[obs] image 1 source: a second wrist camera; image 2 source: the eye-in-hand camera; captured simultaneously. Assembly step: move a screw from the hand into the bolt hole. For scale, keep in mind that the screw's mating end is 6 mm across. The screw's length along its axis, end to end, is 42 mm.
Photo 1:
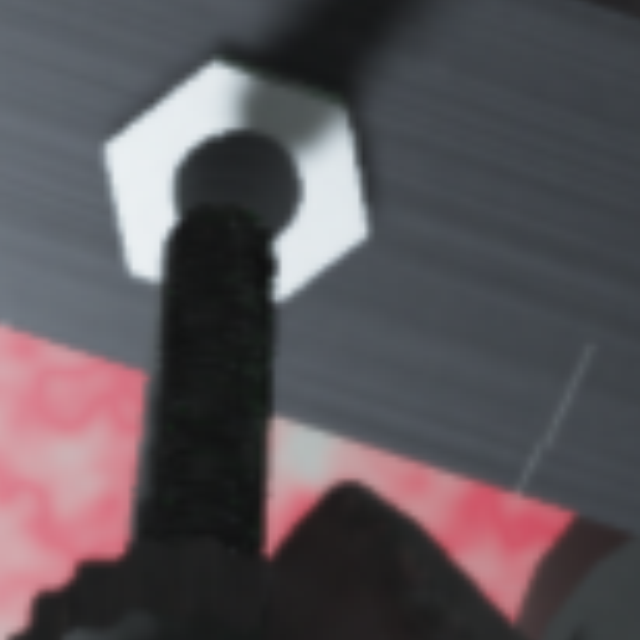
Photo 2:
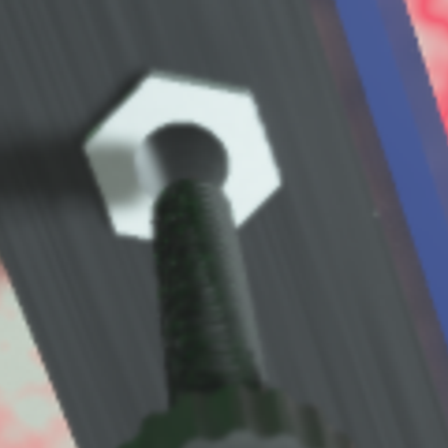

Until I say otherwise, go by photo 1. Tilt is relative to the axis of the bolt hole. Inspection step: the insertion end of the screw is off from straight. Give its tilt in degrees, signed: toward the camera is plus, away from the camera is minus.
4°

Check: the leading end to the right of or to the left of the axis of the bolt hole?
left

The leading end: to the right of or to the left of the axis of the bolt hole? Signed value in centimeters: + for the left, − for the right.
+0.1
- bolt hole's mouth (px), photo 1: (237, 190)
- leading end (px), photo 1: (220, 251)
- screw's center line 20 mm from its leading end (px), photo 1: (203, 461)
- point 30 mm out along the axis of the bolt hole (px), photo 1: (246, 457)
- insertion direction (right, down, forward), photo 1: [0.00, -0.35, 0.94]
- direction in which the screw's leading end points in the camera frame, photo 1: [0.05, -0.41, 0.91]
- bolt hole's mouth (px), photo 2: (182, 165)
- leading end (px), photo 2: (191, 214)
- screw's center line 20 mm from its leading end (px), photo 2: (211, 350)
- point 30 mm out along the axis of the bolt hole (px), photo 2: (169, 367)
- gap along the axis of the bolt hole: 0.7 cm
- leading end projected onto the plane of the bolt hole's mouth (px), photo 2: (193, 172)
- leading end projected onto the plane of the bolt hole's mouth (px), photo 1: (218, 195)
